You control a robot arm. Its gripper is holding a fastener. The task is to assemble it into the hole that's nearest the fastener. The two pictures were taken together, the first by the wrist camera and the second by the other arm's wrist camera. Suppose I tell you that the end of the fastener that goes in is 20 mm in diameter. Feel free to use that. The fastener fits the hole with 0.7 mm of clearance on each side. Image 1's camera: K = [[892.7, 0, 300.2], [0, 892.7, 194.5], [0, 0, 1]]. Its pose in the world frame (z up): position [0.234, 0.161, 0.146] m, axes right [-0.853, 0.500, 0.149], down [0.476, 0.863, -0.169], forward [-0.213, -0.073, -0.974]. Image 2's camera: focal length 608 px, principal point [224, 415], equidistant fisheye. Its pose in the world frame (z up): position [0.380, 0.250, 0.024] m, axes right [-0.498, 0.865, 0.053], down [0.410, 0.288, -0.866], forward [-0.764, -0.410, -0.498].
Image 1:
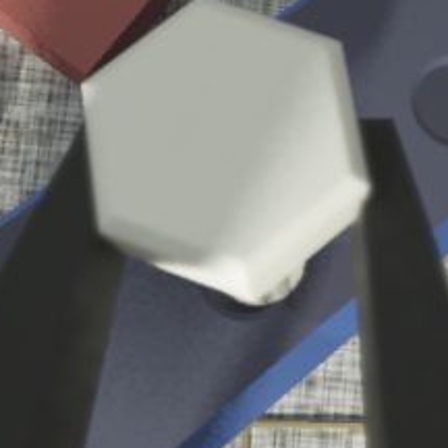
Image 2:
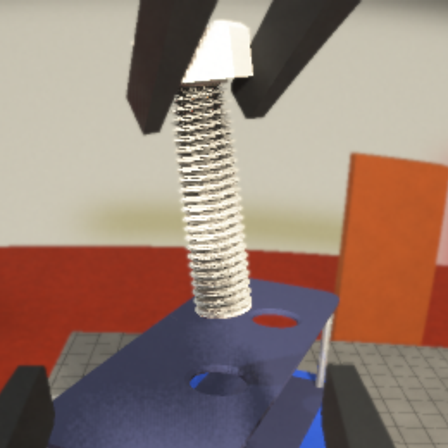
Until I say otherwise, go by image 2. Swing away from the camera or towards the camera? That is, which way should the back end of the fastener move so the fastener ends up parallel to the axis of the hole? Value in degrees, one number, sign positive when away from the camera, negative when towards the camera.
1
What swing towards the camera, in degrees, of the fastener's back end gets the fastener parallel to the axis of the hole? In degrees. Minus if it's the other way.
-1
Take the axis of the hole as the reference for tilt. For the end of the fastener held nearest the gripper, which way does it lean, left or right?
left
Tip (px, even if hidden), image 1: [259, 260]
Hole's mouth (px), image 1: [246, 270]
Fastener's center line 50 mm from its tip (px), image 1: [245, 211]
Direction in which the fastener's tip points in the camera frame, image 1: [0.00, 0.23, 0.97]
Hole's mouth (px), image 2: [219, 379]
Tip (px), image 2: [223, 308]
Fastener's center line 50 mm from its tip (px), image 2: [206, 164]
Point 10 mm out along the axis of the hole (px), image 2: [220, 354]
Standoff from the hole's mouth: 27 mm
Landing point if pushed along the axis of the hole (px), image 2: [219, 379]
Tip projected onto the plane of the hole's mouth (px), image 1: [247, 271]
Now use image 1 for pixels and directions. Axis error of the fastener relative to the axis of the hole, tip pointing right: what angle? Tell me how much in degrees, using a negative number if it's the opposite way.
9
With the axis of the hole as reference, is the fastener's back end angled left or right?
Left
